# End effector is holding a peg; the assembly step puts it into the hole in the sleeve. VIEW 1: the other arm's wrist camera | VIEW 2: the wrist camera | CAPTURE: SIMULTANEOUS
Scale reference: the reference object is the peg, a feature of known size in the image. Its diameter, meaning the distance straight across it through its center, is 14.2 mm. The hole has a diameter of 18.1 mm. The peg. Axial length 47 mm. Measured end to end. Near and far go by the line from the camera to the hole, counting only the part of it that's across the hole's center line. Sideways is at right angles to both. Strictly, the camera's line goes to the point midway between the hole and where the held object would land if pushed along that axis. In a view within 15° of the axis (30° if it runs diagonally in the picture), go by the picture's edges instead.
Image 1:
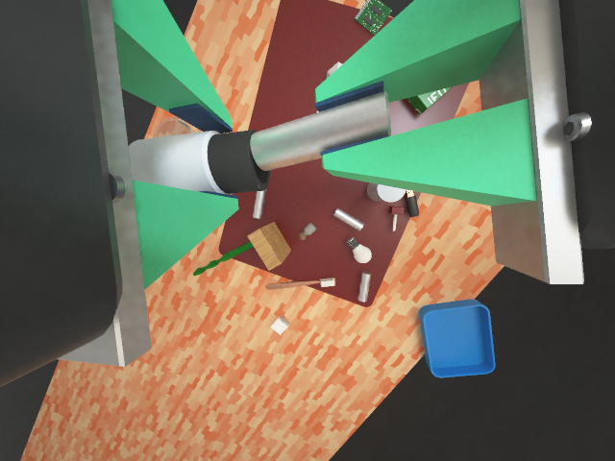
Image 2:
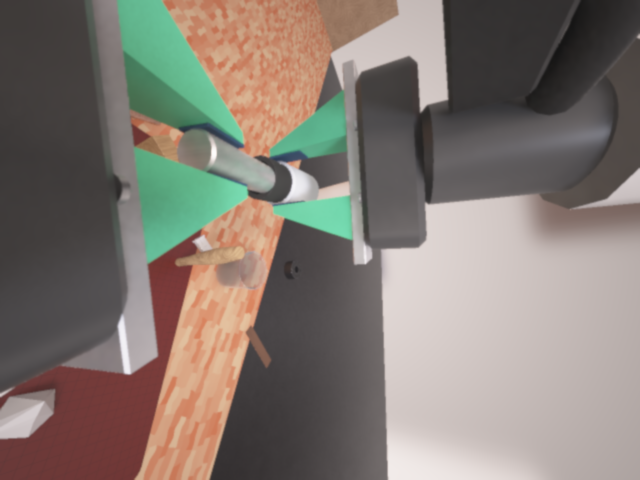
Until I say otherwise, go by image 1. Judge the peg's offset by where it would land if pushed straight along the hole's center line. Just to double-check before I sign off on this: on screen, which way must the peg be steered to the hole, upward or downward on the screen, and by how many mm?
Downward, 3.3 mm
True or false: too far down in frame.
False
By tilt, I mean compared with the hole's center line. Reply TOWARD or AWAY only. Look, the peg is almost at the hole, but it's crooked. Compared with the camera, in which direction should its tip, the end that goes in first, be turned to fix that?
TOWARD
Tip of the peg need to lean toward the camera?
Yes
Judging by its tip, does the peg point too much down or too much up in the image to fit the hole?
down
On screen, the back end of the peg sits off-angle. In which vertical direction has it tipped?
Up
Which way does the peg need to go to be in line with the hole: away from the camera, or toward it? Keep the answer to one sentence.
It needs to go away from the camera.
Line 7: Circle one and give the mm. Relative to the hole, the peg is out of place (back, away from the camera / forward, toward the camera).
Forward, toward the camera, 3.9 mm
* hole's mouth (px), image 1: (260,161)
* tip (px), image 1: (260,152)
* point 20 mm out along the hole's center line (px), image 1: (308,156)
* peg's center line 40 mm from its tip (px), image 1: (366,123)
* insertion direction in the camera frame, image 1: [-0.99, 0.05, 0.14]
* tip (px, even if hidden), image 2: (263,179)
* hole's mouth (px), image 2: (257,177)
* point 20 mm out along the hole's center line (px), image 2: (227,167)
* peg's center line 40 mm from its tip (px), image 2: (209,157)
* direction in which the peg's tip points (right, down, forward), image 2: [0.20, -0.09, 0.98]
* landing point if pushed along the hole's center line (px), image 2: (265,179)
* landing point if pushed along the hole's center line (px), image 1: (256,153)
